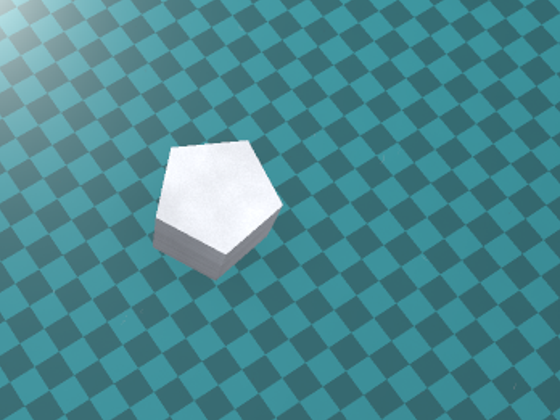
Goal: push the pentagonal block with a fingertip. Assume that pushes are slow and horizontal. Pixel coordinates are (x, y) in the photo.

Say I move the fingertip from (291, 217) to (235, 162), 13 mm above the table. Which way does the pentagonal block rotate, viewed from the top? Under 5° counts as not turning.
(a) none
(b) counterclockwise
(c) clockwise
b
